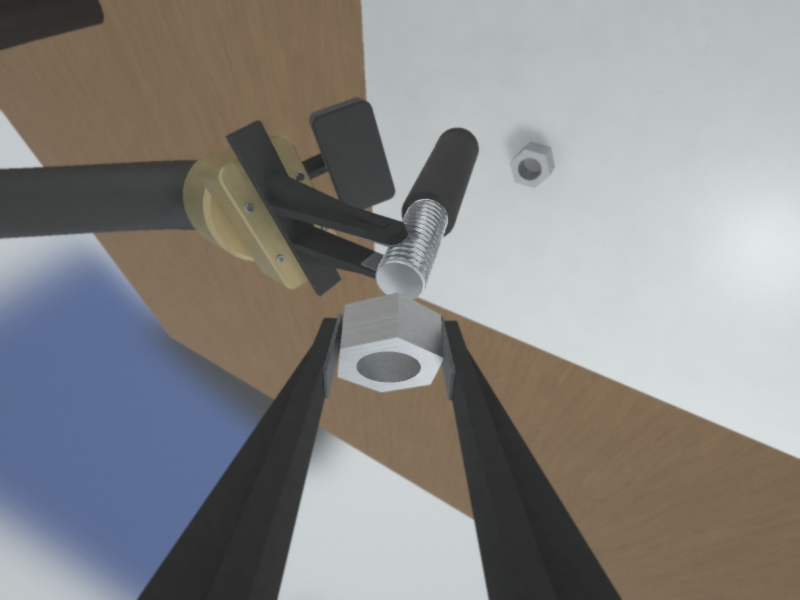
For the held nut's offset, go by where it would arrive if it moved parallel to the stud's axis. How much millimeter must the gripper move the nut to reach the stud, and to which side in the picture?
2.8 mm to the left

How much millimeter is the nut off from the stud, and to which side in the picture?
2.8 mm to the right

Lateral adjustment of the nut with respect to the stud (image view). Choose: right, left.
Left

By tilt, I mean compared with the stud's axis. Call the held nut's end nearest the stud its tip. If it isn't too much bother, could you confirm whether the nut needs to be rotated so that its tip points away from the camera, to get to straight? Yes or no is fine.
Yes

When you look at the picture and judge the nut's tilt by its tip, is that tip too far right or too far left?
The tip is too far left.

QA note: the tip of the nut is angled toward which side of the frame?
Left

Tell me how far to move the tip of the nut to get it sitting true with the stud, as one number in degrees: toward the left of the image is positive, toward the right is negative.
-17.2°

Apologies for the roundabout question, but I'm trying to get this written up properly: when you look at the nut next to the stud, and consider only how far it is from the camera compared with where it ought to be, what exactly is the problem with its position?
It's too far from the camera

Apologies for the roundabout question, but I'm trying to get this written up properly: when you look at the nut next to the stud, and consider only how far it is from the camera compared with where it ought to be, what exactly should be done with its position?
Move it closer to the camera
